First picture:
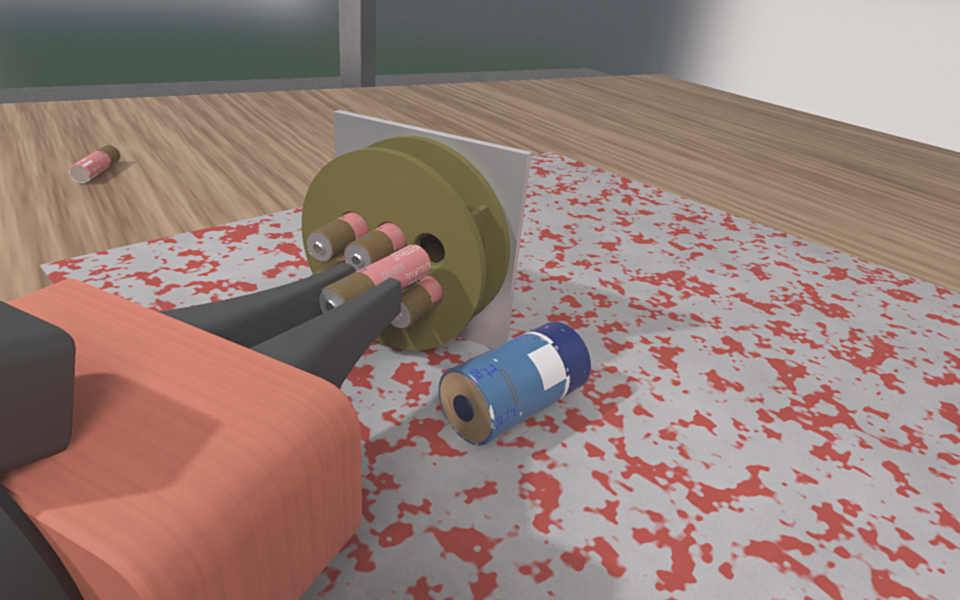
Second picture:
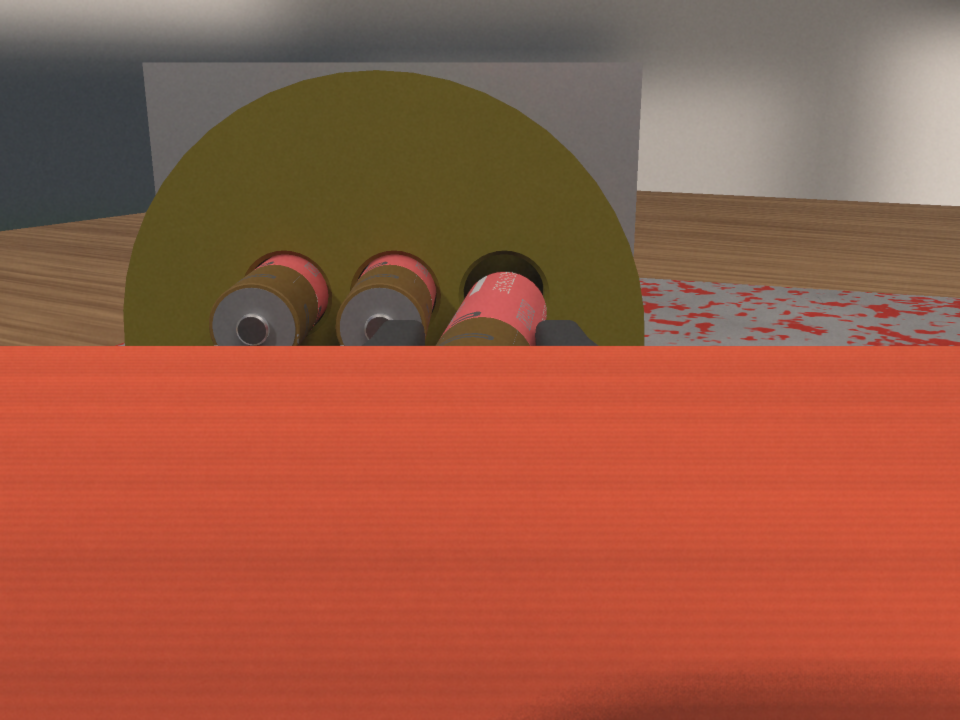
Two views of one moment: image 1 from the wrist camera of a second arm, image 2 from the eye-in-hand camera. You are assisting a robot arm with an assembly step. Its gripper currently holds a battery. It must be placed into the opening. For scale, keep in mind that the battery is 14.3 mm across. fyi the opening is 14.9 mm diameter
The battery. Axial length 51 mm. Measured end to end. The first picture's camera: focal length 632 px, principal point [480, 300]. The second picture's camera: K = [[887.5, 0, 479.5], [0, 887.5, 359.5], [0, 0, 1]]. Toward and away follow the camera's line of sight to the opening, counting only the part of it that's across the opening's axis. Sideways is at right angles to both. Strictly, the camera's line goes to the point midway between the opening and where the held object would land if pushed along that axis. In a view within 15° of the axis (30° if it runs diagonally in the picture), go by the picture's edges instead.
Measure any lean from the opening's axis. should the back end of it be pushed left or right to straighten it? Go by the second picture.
right
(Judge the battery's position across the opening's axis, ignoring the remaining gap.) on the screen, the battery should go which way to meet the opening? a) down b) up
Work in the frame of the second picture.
b
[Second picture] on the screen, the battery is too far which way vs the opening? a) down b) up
a
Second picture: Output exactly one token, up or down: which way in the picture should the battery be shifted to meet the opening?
up
